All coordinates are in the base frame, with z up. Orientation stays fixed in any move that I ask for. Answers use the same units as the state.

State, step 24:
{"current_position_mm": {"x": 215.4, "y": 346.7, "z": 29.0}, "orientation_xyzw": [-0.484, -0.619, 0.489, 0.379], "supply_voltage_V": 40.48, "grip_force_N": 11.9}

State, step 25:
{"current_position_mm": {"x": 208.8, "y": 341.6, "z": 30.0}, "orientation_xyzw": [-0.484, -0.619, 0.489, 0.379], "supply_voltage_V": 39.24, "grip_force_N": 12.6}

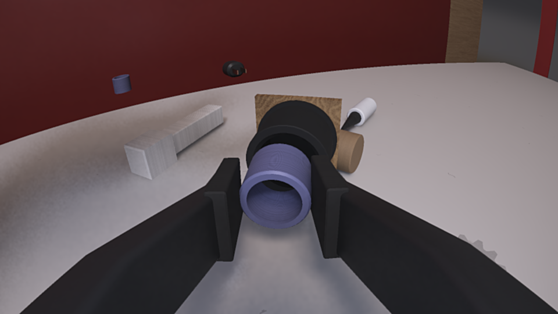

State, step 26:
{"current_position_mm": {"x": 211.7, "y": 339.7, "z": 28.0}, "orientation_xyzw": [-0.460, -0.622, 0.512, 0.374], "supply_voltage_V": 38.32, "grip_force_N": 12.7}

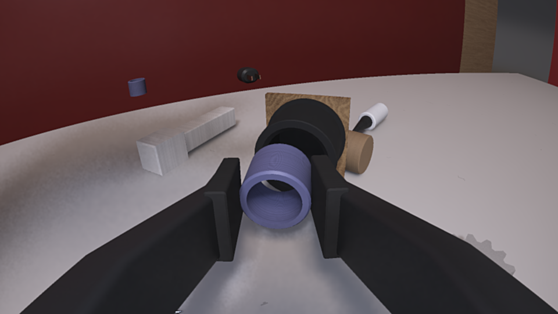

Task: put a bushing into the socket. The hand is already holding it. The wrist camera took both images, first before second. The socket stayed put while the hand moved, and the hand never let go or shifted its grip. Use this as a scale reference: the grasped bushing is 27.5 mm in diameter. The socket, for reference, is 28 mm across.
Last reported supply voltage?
38.32 V
